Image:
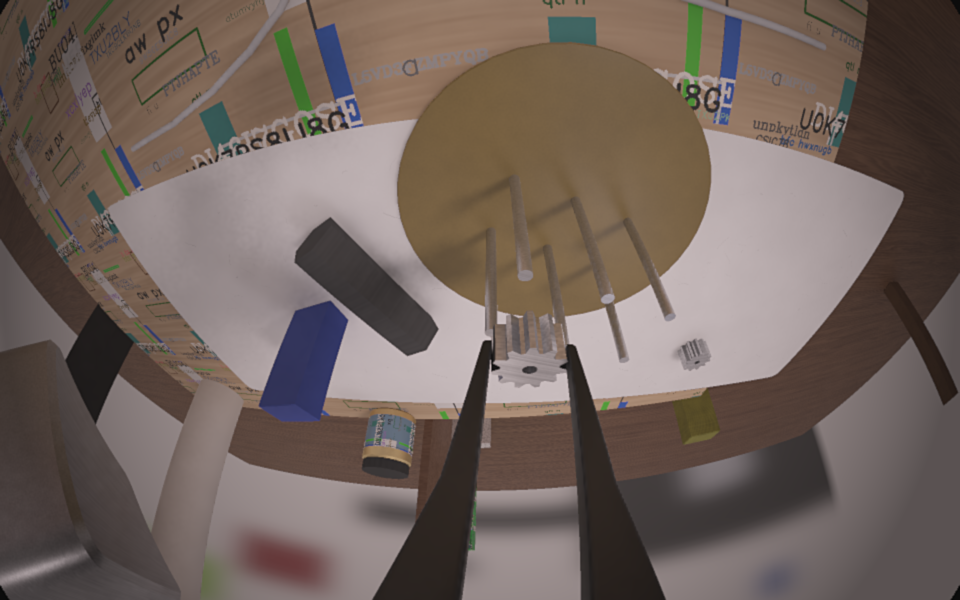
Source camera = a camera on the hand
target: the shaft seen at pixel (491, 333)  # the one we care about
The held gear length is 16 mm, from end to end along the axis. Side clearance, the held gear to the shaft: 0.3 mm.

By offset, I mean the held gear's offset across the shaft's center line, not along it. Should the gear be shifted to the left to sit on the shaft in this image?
Yes

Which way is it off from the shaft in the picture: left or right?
Right
